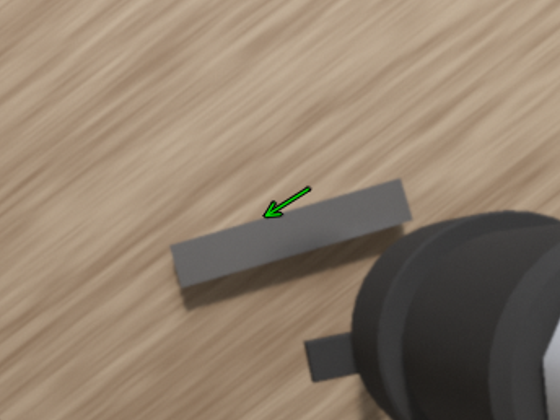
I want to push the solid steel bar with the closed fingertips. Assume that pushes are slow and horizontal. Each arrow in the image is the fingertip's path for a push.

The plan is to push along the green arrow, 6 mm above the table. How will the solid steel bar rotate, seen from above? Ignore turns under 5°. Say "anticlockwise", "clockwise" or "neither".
neither
